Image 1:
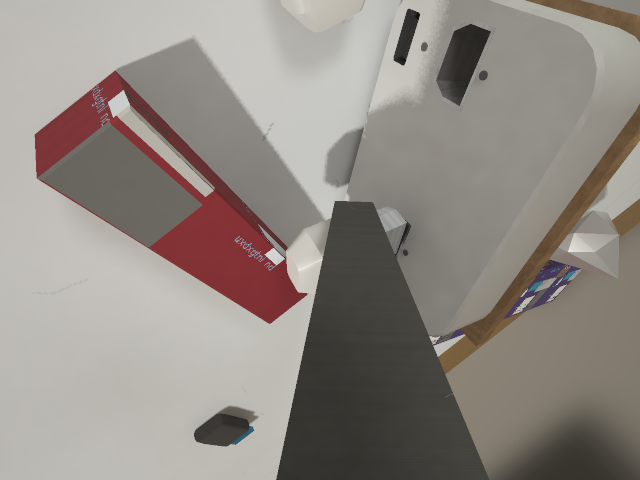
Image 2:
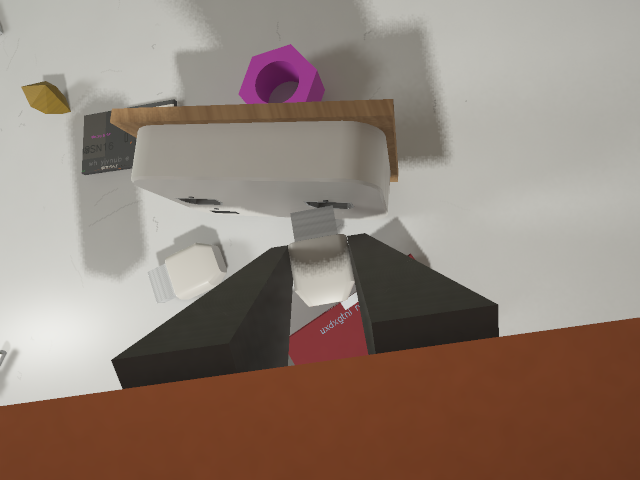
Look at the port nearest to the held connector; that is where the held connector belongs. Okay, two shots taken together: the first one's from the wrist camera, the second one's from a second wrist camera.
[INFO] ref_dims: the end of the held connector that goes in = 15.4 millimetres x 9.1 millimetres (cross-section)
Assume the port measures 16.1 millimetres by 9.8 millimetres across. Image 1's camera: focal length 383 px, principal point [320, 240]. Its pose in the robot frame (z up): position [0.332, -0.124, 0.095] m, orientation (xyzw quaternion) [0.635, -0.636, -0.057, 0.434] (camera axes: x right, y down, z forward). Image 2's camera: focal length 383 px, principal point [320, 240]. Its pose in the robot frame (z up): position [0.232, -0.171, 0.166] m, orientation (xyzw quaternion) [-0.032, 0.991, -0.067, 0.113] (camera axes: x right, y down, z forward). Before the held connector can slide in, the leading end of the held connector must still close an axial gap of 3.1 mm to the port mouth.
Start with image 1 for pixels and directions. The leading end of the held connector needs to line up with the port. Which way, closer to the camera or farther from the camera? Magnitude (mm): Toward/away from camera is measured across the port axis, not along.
5.7 mm farther
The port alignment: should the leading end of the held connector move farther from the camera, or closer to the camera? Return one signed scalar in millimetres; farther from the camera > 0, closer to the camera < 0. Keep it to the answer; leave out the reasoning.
5.7
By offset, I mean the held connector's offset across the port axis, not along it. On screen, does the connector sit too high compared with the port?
Yes
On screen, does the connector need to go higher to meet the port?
No
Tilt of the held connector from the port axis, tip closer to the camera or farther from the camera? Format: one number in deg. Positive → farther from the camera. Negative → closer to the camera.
-11
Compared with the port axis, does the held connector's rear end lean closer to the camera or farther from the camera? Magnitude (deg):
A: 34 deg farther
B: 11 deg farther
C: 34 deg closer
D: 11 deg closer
B
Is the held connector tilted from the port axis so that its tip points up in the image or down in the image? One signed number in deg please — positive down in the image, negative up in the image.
-10
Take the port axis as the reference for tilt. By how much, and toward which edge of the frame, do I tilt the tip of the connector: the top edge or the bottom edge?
10° toward the bottom edge
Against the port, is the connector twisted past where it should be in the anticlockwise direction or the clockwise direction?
clockwise
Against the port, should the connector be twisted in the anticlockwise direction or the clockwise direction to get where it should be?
anticlockwise
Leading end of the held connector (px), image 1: [393, 227]
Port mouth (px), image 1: [391, 236]
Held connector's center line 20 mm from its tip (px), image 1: [335, 253]
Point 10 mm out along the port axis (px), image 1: [365, 242]
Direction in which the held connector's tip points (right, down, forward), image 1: [0.88, -0.37, 0.31]
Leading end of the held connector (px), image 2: [312, 212]
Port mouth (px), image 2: [330, 205]
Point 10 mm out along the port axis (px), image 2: [328, 232]
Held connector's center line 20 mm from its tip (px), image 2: [321, 265]
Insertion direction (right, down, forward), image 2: [0.08, -0.99, 0.12]
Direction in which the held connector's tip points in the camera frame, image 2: [-0.17, -0.97, 0.18]
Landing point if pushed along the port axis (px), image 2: [313, 203]
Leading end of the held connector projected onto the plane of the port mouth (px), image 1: [400, 226]
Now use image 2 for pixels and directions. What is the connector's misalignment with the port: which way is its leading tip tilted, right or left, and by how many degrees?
Left, 14 degrees
